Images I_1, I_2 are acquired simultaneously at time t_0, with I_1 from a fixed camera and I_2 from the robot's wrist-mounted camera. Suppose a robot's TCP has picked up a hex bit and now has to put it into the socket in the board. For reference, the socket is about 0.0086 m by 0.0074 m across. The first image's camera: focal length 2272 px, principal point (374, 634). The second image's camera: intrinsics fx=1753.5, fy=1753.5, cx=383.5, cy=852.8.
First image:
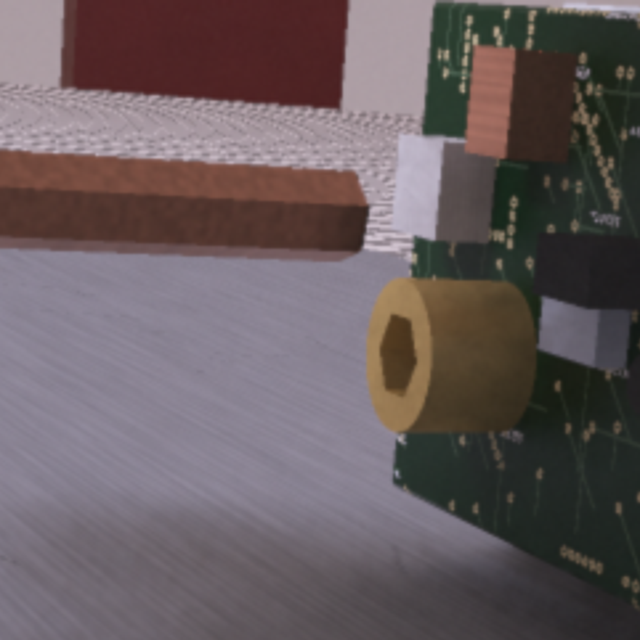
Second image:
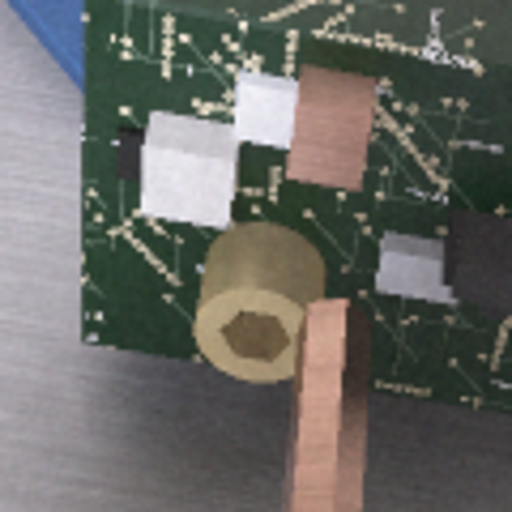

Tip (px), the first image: (352, 217)
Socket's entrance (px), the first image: (397, 355)
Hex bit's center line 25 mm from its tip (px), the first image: (82, 203)
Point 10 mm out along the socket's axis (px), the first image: (300, 353)
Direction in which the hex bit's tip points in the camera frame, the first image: [0.89, -0.04, 0.45]
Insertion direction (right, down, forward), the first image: [0.91, -0.03, 0.42]
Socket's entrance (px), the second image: (256, 336)
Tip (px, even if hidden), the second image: (335, 322)
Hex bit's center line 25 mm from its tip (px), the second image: (322, 498)
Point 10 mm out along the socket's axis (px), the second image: (246, 399)
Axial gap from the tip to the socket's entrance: 10 mm
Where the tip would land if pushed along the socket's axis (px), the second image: (342, 260)
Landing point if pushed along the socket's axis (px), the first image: (449, 221)
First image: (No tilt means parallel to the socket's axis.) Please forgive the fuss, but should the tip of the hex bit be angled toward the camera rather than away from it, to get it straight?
Yes
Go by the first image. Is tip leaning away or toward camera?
away
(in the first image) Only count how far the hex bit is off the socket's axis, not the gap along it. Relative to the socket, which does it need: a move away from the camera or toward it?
away
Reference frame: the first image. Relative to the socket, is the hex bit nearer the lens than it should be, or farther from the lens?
Nearer
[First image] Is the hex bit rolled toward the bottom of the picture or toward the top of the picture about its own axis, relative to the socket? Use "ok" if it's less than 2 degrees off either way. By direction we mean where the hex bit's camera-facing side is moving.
Up
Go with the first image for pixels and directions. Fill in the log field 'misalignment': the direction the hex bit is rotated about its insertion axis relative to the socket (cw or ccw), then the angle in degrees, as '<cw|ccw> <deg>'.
ccw 19
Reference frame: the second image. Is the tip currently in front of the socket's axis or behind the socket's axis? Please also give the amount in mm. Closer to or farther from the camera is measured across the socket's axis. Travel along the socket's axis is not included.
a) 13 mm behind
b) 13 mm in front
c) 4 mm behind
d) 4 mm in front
b
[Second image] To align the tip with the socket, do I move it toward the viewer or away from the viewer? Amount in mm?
Away, 13 mm
